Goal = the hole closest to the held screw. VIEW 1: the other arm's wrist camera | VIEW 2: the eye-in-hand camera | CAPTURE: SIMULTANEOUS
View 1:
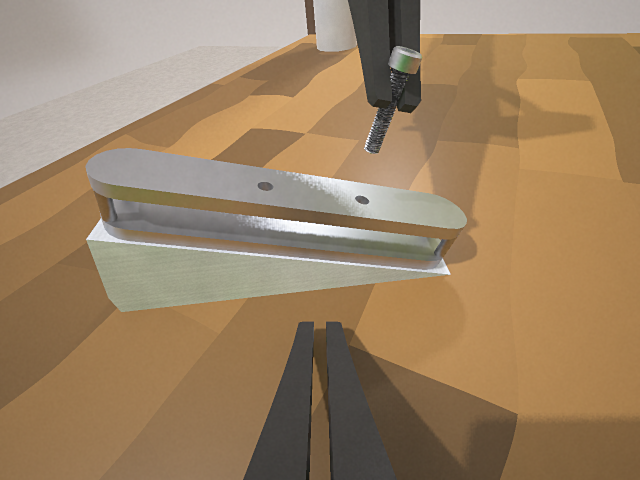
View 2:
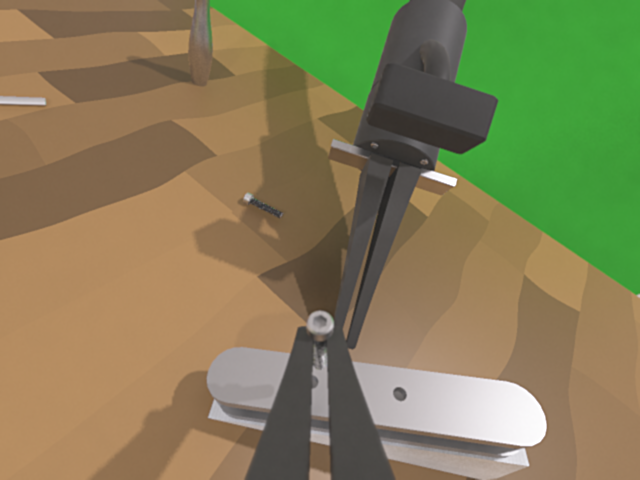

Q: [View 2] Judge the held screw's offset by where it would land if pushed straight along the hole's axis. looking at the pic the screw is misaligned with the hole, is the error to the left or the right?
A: to the right
